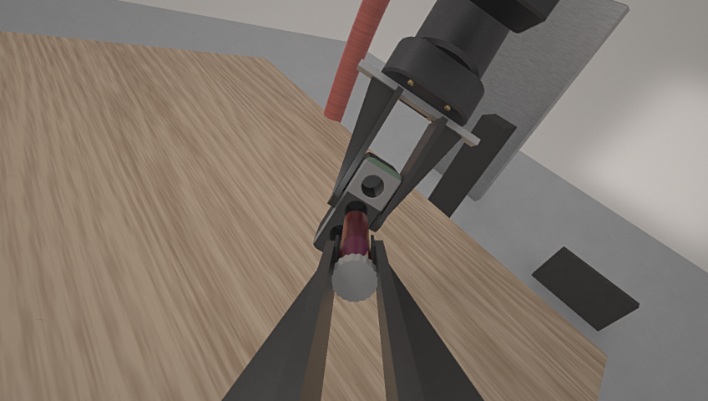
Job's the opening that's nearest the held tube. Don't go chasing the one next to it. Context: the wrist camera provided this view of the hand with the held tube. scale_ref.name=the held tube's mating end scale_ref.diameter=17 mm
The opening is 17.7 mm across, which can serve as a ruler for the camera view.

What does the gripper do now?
It's lined up and straight, so slide it straight in.
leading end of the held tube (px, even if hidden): [356, 221]
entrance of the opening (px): [356, 212]
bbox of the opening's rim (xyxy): [345, 201, 367, 222]
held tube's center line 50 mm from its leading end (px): [355, 251]
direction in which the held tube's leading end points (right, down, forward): [0.01, -0.26, 0.96]
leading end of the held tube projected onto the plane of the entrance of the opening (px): [356, 212]
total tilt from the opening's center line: 0 degrees
